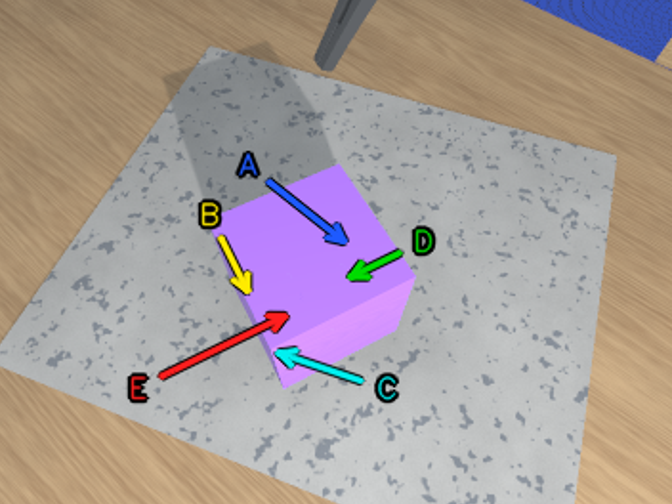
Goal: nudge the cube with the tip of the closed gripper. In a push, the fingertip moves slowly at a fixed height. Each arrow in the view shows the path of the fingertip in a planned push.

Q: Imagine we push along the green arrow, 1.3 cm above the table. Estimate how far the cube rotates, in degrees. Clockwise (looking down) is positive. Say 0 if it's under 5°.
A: 0
